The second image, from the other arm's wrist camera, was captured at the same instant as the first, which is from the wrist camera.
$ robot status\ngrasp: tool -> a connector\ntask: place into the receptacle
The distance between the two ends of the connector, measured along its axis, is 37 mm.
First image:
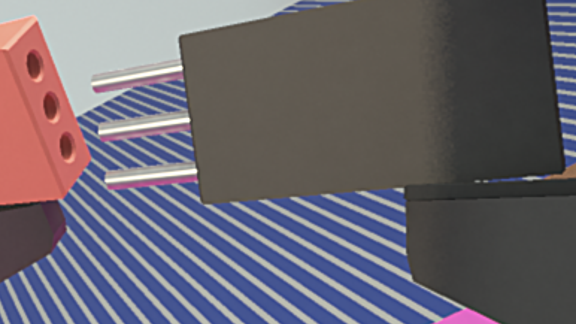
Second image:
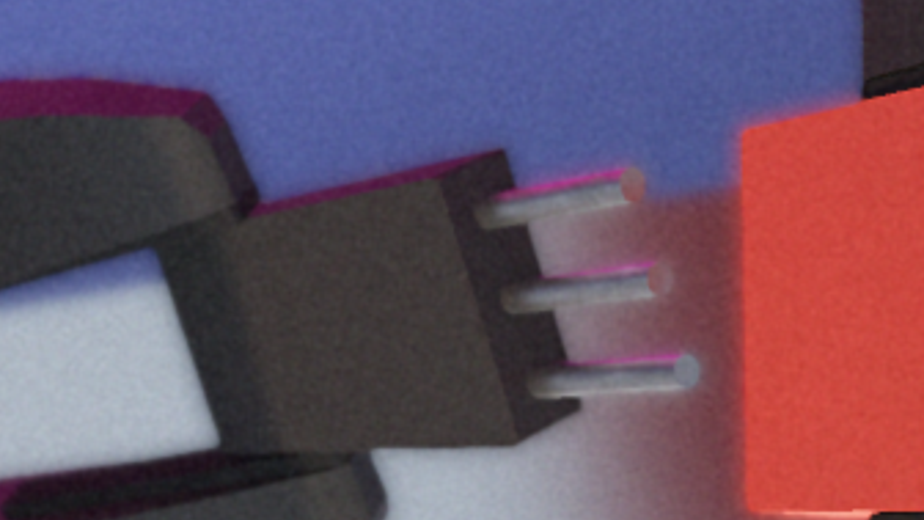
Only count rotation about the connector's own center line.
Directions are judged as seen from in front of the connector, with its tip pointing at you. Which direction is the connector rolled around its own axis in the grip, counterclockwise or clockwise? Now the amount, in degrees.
clockwise, 10°

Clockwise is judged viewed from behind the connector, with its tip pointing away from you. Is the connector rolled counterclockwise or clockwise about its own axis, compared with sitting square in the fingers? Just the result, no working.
counterclockwise

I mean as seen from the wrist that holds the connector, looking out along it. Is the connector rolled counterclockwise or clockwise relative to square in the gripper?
counterclockwise

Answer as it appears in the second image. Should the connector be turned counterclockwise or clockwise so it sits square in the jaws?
counterclockwise
